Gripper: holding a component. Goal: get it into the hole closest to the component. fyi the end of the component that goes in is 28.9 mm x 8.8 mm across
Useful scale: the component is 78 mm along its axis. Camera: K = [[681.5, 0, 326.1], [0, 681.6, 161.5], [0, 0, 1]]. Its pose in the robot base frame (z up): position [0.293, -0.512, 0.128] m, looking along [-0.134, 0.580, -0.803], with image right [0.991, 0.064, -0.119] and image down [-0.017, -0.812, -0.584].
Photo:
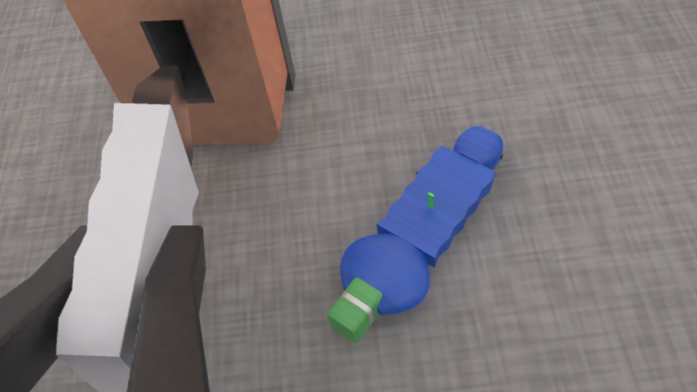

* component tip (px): (175, 80)
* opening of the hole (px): (179, 64)
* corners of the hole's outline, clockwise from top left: (143, 24), (180, 22), (211, 100), (178, 101)
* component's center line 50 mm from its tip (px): (139, 255)
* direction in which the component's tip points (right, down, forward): [0.04, -0.84, 0.53]
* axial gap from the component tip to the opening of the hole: 6 mm
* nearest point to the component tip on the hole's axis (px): (175, 81)
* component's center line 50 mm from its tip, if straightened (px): (131, 249)
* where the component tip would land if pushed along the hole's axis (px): (179, 64)
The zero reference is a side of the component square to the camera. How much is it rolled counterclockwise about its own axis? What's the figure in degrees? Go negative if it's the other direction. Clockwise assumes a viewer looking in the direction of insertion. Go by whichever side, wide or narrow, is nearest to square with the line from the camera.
18
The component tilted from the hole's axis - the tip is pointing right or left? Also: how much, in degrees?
left, 2°
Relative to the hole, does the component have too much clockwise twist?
Yes.
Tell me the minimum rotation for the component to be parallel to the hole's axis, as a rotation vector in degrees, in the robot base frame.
[-3, 0, -1]
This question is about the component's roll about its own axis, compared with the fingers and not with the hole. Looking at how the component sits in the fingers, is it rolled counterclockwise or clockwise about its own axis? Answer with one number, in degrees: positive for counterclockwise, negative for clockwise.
0
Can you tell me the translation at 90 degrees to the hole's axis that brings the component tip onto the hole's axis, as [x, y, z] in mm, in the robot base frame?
[-0.1, 0.0, -0.3]
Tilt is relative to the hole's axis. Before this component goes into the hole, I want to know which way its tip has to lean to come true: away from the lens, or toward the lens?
Away from the lens
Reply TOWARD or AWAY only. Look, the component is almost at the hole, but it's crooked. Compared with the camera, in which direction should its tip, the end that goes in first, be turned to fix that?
AWAY
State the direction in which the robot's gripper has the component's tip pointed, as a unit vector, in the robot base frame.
[-0.02, 1.00, 0.06]
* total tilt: 4°
